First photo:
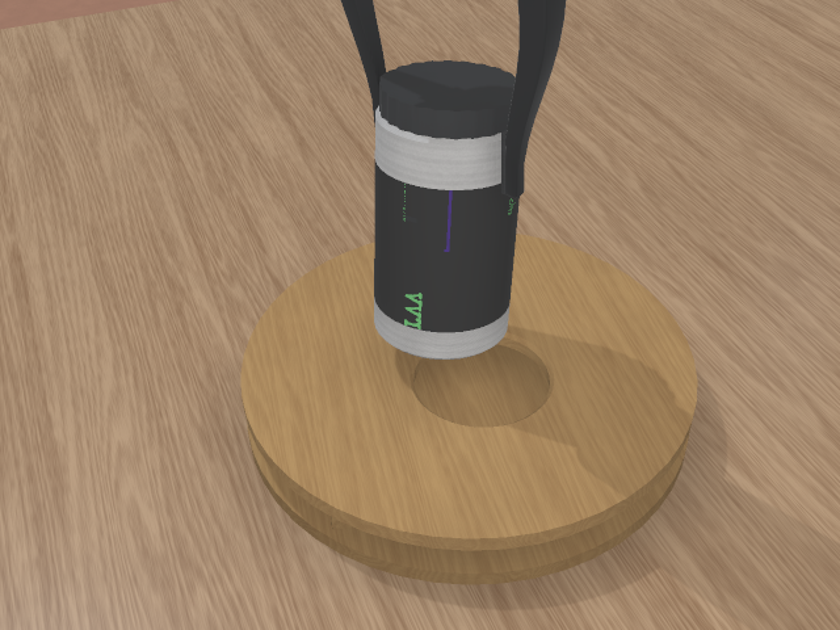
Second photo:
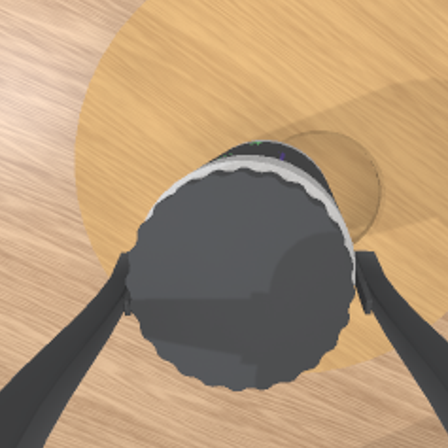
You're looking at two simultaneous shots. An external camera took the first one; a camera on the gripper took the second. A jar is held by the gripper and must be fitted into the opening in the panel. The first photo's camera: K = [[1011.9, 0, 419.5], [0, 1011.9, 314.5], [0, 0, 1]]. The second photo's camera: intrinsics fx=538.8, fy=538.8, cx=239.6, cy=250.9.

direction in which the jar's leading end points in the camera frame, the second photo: [0.10, -0.25, 0.96]
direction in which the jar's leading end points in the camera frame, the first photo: [-0.03, 0.84, 0.54]
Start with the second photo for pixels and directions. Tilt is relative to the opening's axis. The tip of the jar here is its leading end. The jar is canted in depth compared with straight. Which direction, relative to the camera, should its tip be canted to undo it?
Toward the camera
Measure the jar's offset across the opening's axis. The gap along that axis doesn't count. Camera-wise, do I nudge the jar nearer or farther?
farther
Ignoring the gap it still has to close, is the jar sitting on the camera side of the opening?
Yes
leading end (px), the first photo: (440, 323)
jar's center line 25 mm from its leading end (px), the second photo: (260, 217)
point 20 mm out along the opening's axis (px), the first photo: (482, 344)
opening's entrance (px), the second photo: (316, 199)
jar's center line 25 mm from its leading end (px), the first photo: (442, 279)
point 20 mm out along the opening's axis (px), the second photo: (319, 210)
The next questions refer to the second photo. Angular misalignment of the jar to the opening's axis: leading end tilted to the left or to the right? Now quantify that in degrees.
right, 2°
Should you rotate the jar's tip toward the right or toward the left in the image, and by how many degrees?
Toward the left, 2°
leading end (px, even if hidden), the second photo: (263, 208)
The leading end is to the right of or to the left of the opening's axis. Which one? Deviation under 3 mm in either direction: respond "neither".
left
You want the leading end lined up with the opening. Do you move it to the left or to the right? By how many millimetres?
right, 26.5 mm
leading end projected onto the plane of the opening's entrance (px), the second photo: (264, 198)
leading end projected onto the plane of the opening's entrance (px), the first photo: (440, 350)
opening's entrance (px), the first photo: (481, 375)
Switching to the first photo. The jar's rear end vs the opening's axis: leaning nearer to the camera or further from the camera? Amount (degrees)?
further, 7°
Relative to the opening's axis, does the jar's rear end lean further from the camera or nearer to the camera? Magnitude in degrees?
further, 7°
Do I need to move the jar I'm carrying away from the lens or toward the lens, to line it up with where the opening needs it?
I need to move it toward the lens.
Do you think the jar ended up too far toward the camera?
No
